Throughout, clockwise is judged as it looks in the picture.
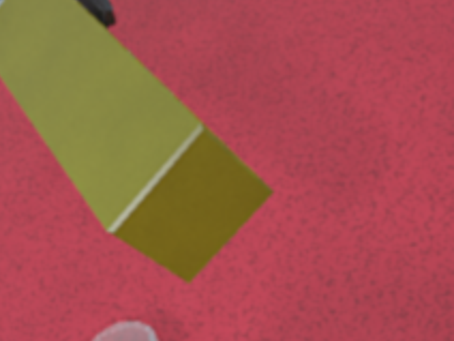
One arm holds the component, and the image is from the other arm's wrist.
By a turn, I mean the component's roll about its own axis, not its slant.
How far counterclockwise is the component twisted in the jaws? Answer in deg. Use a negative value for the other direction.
31
